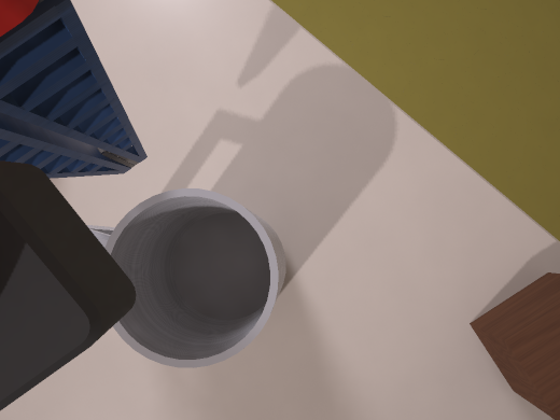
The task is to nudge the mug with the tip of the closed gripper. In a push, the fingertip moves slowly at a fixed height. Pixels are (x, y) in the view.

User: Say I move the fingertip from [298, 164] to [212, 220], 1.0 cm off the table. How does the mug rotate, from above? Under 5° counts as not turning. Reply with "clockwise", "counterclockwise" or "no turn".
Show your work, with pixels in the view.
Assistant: In the view, it goes mostly left.
The center of mass is at [204, 266]. Projected to the push's height, it's at [216, 263].
The push's line passes above the center of mass.
Pushing left, above the center of mass, turns it counterclockwise.
Answer: counterclockwise
